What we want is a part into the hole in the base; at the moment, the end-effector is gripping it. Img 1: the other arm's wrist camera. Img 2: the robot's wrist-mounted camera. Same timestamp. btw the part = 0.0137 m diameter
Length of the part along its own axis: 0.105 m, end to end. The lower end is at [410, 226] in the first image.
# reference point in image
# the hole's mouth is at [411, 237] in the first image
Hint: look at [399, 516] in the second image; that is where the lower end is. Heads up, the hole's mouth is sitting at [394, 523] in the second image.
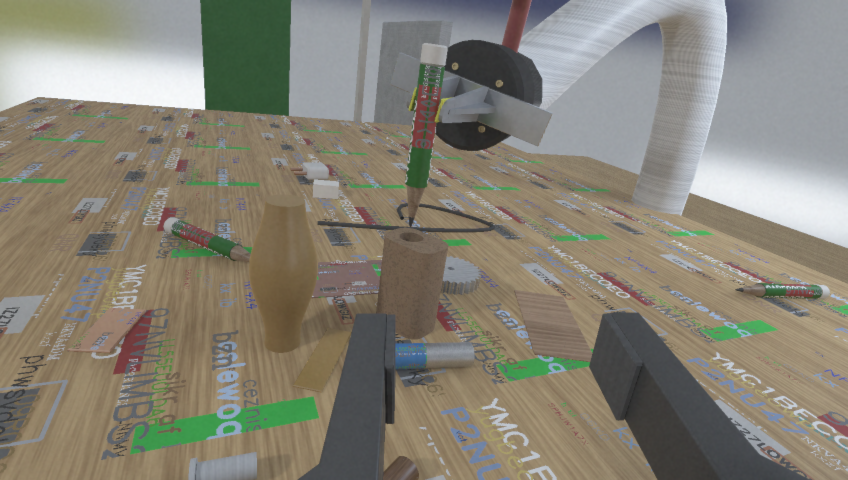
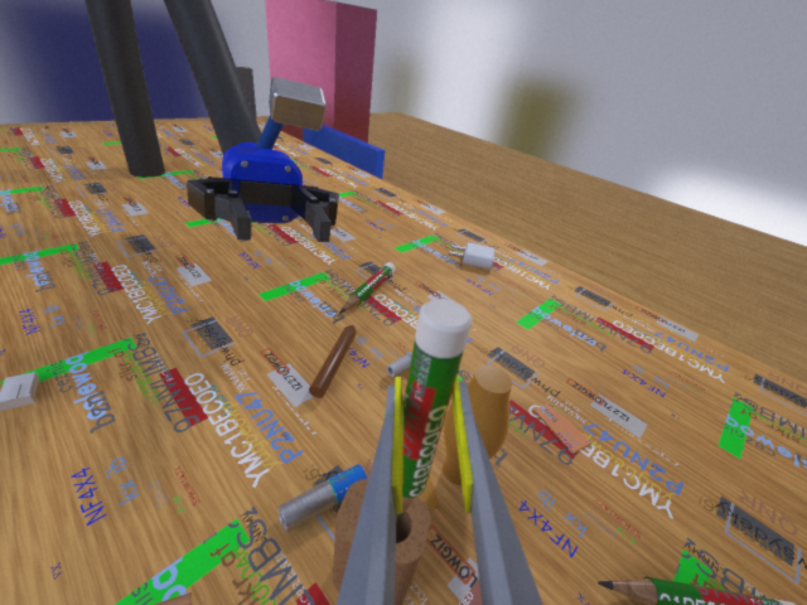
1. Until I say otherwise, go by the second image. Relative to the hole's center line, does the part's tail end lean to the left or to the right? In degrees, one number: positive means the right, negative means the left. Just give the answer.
-1
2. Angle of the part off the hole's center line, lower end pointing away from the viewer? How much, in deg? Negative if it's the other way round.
-1
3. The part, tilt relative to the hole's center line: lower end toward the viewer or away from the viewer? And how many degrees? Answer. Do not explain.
toward, 1°
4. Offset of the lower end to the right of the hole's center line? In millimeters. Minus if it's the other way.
1.5
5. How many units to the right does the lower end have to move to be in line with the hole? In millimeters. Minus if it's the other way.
-1.5
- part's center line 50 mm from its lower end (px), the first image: [421, 147]
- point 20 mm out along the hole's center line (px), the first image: [415, 207]
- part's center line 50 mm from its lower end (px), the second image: [416, 443]
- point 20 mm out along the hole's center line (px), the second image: [400, 500]
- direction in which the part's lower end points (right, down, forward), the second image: [-0.12, 0.82, 0.56]
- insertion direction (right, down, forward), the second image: [-0.13, 0.80, 0.58]
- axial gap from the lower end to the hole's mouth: 6.9 mm
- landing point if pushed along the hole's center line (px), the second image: [397, 524]
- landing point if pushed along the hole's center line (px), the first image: [409, 236]
